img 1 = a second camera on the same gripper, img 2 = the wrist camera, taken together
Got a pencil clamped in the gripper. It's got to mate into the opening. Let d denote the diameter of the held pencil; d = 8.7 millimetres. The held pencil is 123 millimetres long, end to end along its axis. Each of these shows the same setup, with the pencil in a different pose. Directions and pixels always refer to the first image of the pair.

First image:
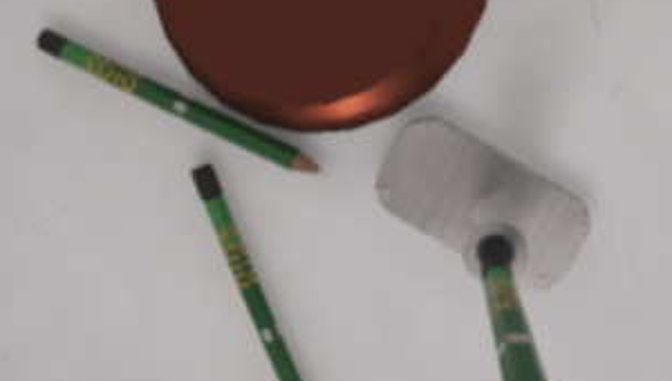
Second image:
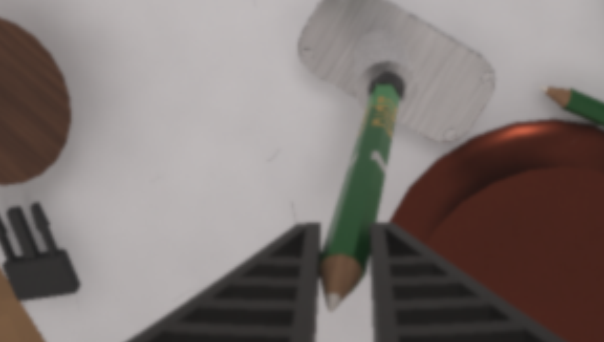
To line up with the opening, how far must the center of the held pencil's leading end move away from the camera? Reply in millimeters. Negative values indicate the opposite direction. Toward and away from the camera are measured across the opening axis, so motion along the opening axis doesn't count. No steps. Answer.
-3.2
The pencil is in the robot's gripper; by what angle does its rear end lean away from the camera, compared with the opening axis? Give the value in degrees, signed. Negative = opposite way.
-2
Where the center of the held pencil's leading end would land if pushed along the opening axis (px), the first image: (495, 264)
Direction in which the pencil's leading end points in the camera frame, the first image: [-0.04, -0.09, 1.00]

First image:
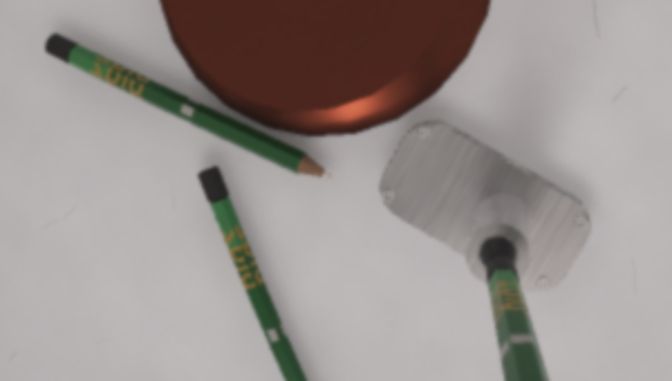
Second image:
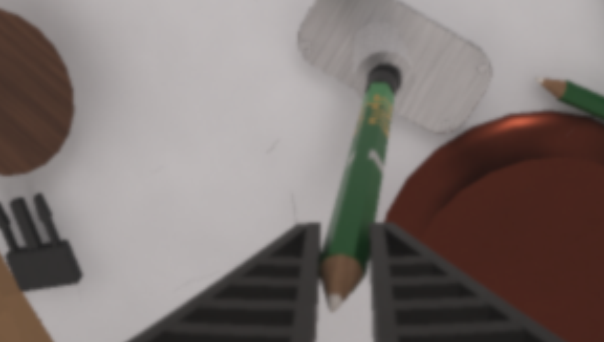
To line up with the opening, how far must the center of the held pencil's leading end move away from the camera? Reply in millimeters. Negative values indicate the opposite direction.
-1.8
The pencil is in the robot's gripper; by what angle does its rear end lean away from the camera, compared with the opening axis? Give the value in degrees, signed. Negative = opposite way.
-2
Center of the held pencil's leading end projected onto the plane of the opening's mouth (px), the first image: (502, 261)
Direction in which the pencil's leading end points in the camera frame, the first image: [-0.02, -0.09, 1.00]

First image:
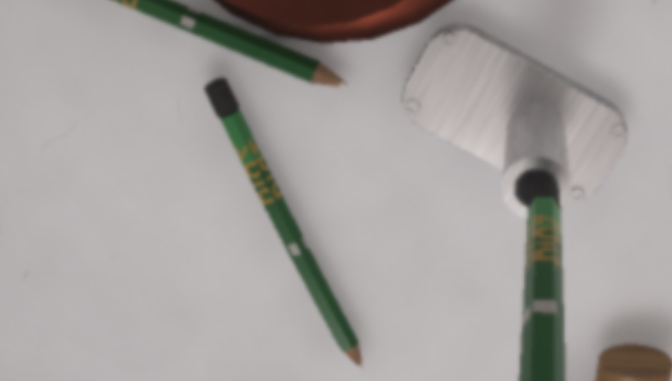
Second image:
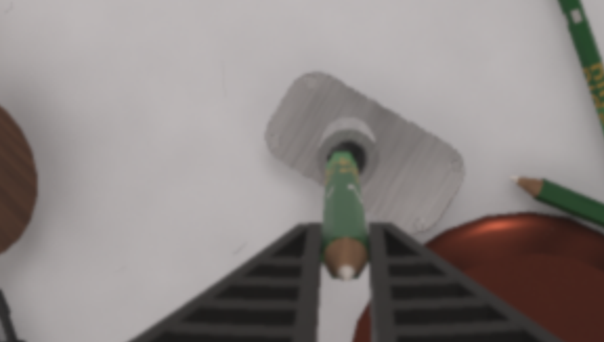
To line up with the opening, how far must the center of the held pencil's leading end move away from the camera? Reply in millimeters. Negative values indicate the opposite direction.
-0.5
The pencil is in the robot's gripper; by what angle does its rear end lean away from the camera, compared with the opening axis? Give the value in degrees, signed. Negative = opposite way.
-1
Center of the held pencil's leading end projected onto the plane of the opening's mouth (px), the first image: (544, 190)
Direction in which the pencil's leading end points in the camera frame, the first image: [0.09, -0.32, 0.94]
